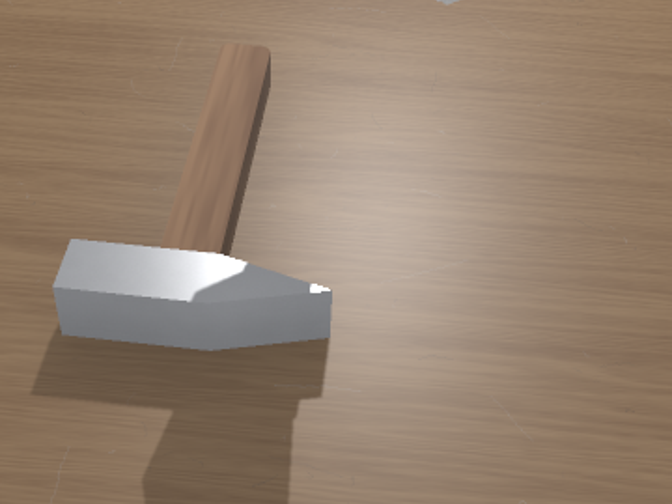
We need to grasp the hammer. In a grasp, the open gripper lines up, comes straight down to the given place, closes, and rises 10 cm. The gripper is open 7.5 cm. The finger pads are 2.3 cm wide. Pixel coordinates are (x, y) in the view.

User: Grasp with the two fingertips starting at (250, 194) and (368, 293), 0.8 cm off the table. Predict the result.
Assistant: A finger hits the hammer on the way in.
